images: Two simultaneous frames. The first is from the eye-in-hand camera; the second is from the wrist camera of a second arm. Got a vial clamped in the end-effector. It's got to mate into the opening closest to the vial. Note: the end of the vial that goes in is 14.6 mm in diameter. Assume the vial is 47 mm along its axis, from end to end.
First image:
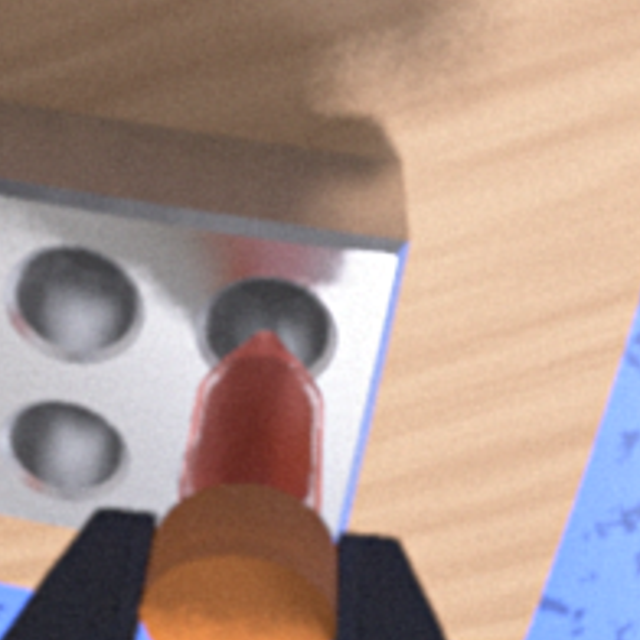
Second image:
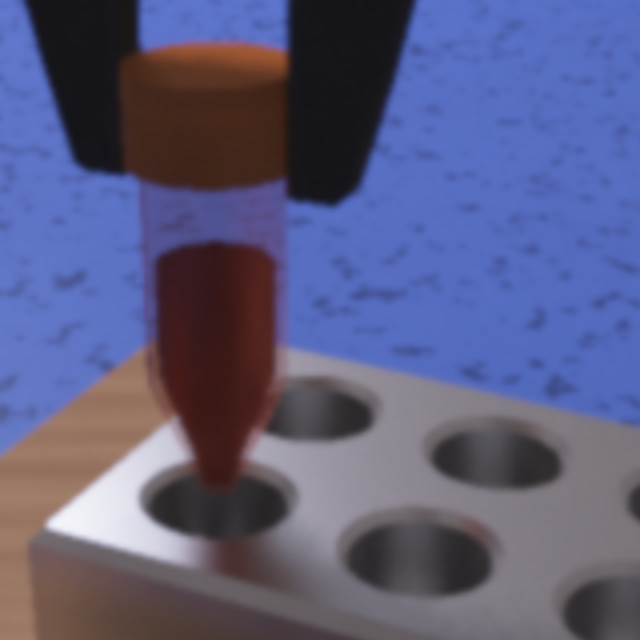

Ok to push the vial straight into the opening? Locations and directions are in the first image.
Yes. It's lined up and straight, so guide it straight in.
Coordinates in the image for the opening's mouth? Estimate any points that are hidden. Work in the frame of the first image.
[266, 336]
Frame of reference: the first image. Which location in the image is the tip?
[265, 343]
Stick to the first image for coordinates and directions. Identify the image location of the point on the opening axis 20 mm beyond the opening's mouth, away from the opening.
[256, 436]
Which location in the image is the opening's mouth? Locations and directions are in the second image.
[218, 496]
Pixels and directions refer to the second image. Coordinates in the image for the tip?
[218, 486]
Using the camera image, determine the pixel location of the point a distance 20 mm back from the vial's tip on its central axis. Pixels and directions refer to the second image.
[215, 318]
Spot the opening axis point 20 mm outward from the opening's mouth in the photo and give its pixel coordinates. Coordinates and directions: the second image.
[215, 329]
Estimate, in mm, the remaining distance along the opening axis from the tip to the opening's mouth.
1 mm
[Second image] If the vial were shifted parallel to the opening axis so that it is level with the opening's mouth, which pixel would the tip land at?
[218, 496]
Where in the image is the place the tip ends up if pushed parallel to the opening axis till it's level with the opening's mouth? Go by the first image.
[266, 337]
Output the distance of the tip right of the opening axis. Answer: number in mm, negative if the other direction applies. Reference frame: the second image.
0
